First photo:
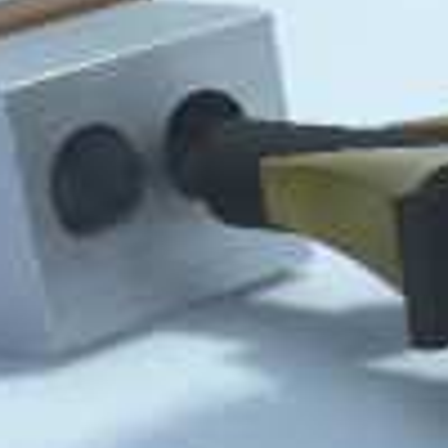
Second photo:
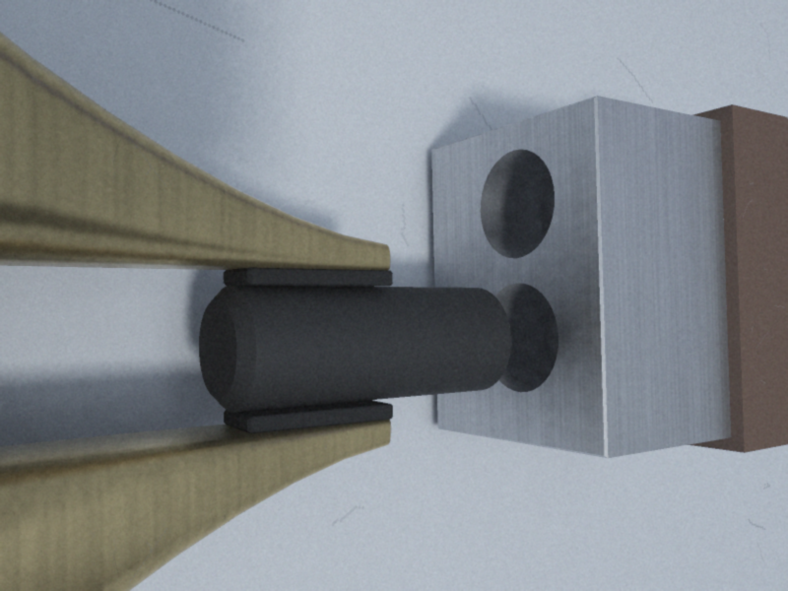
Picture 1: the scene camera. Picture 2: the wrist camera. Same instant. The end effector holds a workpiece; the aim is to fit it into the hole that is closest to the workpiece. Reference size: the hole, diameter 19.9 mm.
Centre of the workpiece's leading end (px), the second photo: (484, 338)
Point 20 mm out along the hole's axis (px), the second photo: (430, 341)
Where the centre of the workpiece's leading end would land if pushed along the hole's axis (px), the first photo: (212, 169)

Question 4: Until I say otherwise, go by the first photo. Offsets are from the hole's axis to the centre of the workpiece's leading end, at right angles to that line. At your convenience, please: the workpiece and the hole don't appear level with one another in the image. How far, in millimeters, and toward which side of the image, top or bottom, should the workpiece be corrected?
Toward the top, 4 mm
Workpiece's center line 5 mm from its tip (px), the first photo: (252, 174)
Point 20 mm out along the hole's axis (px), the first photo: (289, 156)
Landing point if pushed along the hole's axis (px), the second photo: (503, 337)
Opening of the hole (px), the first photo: (208, 147)
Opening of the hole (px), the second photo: (518, 337)
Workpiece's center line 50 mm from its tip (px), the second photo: (225, 348)
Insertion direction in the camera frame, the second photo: [0.83, 0.00, 0.55]

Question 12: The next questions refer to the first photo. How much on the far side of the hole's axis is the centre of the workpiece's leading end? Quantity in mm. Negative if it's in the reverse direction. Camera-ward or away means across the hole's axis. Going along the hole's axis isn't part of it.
1

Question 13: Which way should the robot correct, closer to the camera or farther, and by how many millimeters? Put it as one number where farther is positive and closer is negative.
-1 mm

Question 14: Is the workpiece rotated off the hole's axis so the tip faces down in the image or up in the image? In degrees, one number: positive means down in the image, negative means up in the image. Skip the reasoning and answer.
1
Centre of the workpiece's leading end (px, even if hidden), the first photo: (232, 172)
